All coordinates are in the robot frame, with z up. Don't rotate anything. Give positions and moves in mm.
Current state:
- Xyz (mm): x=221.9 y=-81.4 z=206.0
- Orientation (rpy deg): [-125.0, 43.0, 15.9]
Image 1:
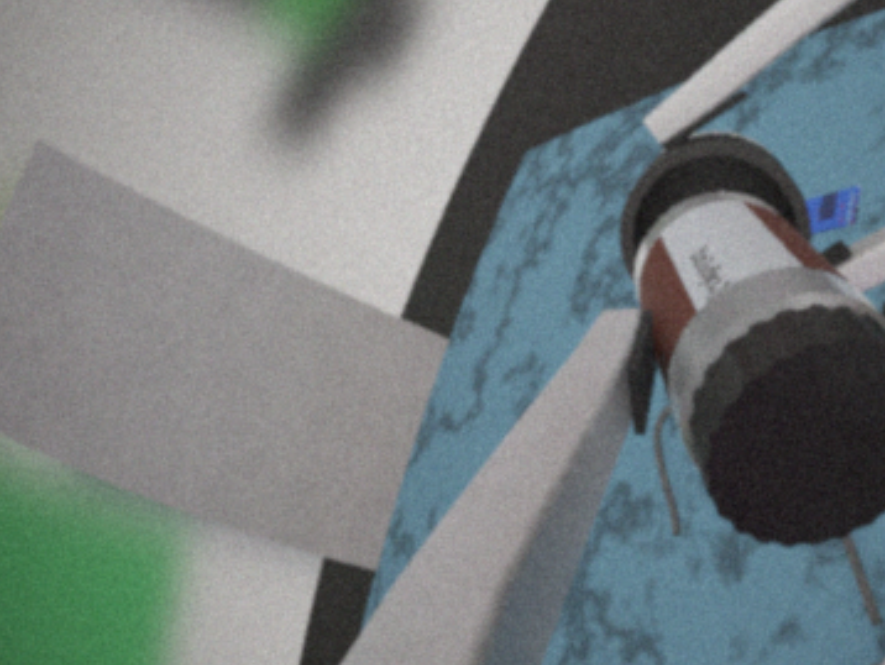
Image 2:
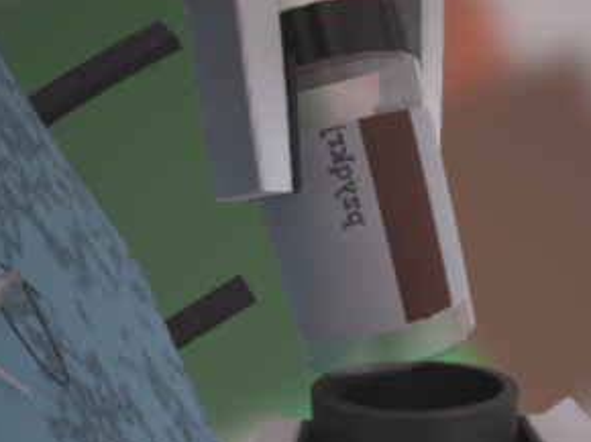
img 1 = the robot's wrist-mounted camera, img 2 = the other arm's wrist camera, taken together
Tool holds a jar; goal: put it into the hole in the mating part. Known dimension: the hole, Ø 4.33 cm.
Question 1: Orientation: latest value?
[-125.0, 43.0, 15.9]
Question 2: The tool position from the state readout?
x=221.9 y=-81.4 z=206.0
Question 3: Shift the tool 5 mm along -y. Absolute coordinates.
x=221.9 y=-86.4 z=206.0
